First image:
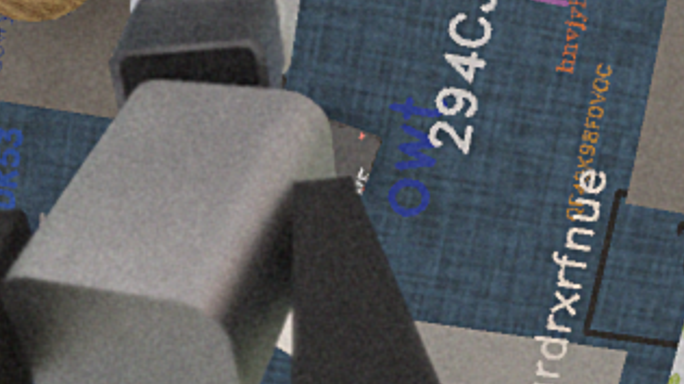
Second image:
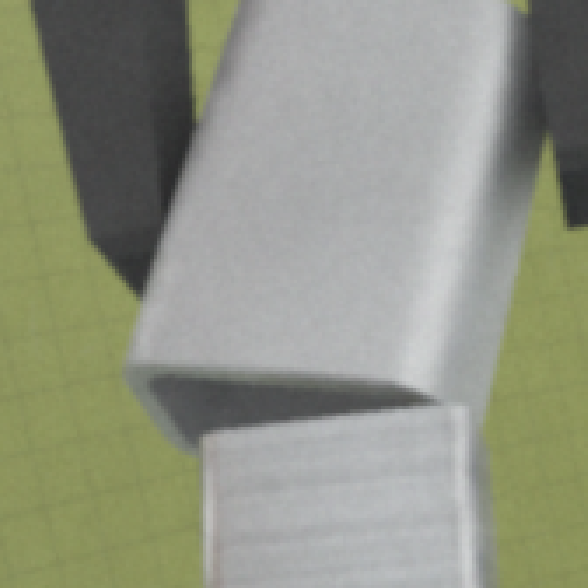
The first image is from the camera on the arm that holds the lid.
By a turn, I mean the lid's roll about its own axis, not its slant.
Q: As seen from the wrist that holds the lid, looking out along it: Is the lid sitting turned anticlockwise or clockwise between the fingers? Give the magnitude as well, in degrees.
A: 0°

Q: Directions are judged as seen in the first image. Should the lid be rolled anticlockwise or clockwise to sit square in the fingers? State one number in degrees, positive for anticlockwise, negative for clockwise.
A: 0
